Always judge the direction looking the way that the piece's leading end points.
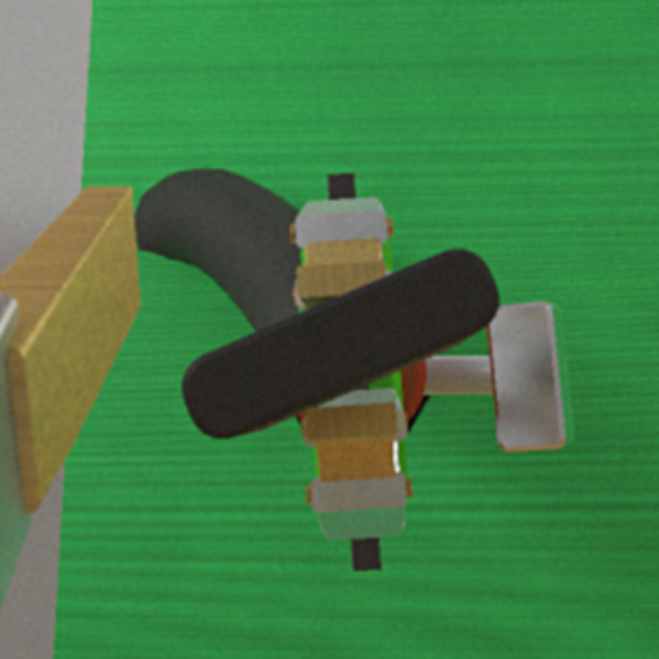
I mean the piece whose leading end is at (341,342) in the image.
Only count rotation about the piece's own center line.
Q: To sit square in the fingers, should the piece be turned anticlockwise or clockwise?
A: Anticlockwise
